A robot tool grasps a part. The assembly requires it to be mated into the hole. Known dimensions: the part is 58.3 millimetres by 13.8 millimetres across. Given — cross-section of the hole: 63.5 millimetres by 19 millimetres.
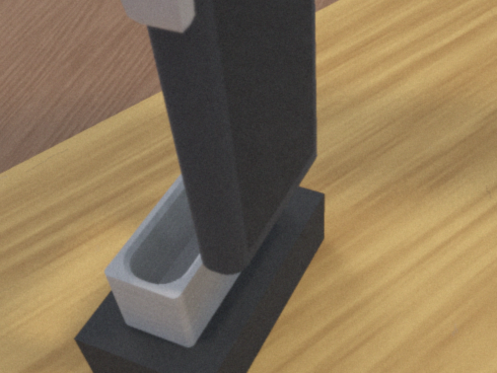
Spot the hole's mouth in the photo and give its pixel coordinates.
(197, 207)
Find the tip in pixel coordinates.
(263, 205)
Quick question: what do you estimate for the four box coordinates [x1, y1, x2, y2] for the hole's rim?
[129, 145, 257, 281]
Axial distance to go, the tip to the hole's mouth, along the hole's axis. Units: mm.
11 mm
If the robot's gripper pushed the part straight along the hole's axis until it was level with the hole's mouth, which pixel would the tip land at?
(265, 232)
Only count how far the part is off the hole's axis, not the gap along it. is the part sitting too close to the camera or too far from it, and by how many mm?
too close to the camera, 15 mm
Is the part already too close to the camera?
Yes
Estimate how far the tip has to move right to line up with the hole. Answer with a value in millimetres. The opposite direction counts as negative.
-20
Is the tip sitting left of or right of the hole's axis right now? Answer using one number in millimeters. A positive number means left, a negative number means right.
-20
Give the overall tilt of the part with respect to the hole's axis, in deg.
0°
